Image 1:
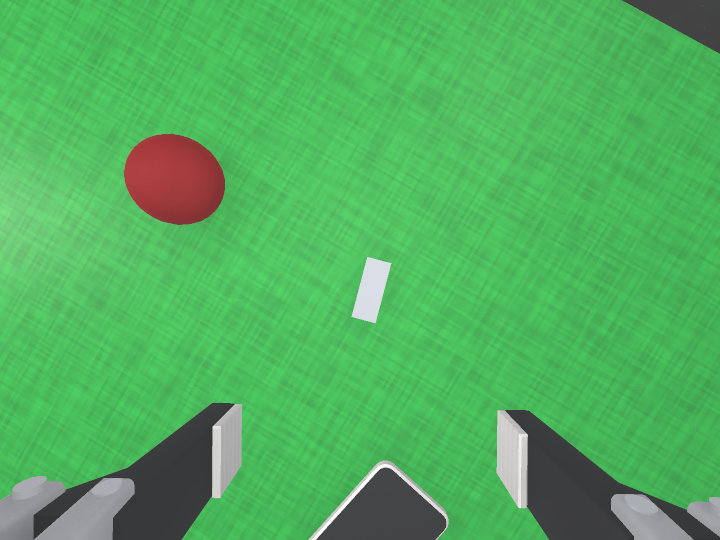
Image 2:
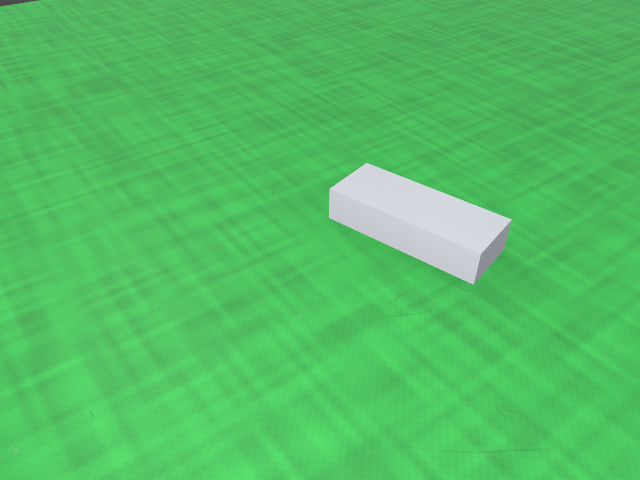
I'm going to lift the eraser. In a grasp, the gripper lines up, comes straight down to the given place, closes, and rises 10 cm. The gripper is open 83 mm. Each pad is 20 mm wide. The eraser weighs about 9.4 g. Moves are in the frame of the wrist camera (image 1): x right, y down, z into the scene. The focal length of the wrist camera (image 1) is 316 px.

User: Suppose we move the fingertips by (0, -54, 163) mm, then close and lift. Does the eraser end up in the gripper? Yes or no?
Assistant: Yes

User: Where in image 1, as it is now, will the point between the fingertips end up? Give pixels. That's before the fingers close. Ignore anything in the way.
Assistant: (363, 270)

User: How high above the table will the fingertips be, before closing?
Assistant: 6 mm

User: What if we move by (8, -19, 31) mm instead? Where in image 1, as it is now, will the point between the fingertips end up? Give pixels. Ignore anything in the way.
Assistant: (383, 354)

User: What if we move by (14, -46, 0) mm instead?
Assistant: (410, 296)

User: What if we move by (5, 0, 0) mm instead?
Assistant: (384, 437)

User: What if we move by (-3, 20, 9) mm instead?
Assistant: (359, 479)

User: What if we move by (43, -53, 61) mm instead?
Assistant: (447, 272)

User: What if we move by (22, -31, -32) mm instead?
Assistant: (467, 376)

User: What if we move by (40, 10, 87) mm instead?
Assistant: (431, 378)

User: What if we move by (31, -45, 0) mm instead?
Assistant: (461, 300)
